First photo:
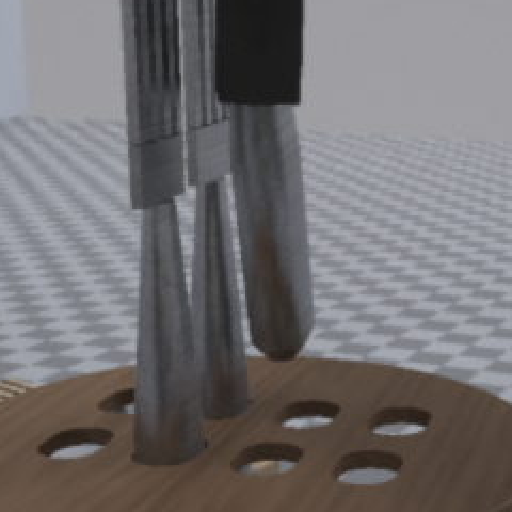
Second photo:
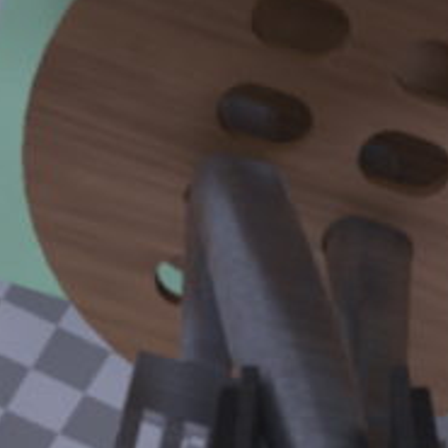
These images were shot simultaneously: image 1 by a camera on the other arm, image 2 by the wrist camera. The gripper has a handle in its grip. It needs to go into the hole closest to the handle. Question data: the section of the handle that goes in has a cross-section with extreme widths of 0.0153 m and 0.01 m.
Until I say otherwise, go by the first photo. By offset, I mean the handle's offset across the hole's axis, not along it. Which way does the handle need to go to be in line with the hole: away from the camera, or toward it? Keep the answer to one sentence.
It needs to go toward the camera.
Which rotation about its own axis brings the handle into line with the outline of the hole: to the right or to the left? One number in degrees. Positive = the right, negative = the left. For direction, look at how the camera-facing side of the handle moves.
7
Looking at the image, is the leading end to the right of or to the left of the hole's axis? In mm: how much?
left, 4.0 mm
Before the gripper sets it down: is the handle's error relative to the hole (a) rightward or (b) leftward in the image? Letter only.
b
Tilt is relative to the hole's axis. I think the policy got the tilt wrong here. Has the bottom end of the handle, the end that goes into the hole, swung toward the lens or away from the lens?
away
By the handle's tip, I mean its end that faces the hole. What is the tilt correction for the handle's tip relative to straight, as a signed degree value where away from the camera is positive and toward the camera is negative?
-15°
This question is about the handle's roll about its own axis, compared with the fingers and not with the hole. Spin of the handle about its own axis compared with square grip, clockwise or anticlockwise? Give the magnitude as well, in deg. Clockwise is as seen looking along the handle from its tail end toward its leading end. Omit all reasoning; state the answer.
clockwise, 28°
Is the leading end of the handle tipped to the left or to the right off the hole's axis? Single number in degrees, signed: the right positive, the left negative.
4
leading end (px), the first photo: (285, 349)
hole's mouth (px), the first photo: (307, 413)
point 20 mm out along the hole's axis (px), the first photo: (306, 309)
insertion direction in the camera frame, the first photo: [0.00, 0.96, 0.28]
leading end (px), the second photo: (234, 171)
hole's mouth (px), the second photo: (265, 118)
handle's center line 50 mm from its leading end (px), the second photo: (309, 412)
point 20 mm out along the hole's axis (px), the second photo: (257, 178)
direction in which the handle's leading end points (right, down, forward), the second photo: [-0.24, -0.42, 0.87]
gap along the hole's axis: 11.4 mm
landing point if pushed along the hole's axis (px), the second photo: (240, 138)
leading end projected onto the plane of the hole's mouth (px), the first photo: (286, 407)
